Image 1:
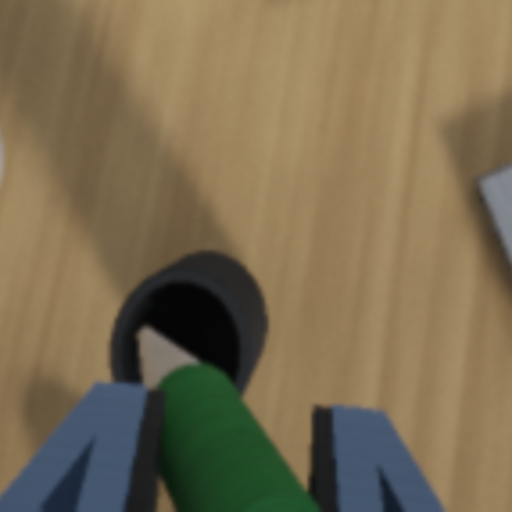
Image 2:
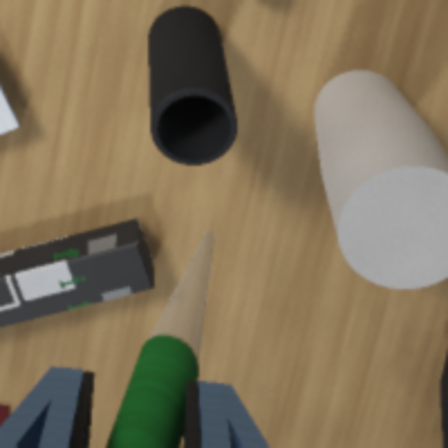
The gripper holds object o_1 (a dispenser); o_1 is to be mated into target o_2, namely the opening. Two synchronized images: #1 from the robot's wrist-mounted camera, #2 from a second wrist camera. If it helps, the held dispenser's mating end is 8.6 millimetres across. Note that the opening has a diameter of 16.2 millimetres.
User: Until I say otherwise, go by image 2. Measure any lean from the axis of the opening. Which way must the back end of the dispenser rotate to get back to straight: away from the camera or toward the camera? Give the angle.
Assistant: Away from the camera, 8°
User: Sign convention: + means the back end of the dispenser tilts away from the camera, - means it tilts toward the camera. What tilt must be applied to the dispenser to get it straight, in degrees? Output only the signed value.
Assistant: +8
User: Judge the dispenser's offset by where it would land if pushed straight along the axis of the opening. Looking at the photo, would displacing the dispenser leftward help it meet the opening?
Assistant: Yes
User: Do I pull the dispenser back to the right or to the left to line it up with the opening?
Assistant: left
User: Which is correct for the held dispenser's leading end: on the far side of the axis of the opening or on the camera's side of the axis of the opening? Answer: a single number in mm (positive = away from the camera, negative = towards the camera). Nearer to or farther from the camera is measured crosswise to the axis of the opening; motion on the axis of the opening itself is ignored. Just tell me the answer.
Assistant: 4.4
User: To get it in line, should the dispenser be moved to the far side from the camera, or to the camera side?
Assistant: To the camera side, 4.4 mm.
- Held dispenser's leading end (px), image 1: (145,336)
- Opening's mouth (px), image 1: (180,352)
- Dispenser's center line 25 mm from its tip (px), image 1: (180,398)
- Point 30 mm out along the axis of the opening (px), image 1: (150,385)
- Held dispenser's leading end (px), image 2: (210,234)
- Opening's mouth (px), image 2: (194,128)
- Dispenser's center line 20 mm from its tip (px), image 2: (186,308)
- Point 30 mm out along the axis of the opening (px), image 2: (205,229)
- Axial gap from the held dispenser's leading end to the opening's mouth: 26.4 mm
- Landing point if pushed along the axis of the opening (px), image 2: (199,145)
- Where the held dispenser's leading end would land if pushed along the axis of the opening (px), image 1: (172,313)
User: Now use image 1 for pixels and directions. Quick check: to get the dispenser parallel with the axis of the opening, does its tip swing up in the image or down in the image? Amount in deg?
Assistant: 7° down
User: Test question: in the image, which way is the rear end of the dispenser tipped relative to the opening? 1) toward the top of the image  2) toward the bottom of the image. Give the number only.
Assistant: 2
